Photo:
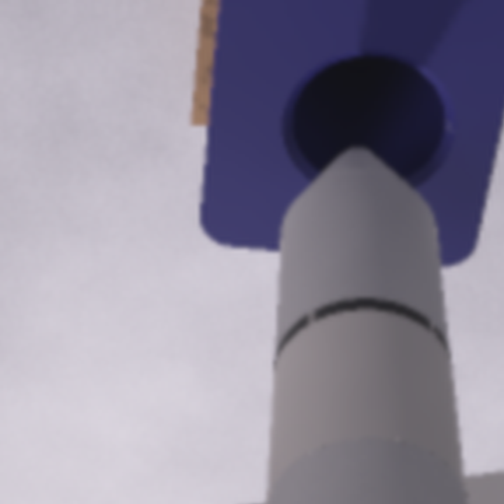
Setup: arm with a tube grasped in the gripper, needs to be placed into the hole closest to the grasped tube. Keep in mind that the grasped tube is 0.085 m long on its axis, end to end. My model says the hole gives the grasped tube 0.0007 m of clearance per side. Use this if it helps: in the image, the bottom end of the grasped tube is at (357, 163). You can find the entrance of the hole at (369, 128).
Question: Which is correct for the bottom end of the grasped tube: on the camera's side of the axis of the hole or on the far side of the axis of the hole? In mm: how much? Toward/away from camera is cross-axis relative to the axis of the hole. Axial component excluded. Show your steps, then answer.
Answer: Tip at (357, 163), hole at (369, 128)
Gap along the axis ≈ 2.2 mm
Pushed straight in, it lands at (357, 154)
Its miss has a component of 26.2 px away from the camera
Scale that way ≈ 6.24 px/mm
Offset = 26.2 / 6.24 = 4.2 mm
Answer: 4.2 mm to the far side
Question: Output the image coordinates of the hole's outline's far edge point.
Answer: (371, 192)
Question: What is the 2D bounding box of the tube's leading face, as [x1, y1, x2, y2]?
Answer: [339, 148, 375, 178]
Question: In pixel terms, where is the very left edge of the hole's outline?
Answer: (291, 130)
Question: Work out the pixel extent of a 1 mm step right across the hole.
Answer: 7.4
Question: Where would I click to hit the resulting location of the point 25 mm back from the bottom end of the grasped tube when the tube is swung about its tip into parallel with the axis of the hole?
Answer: (360, 274)
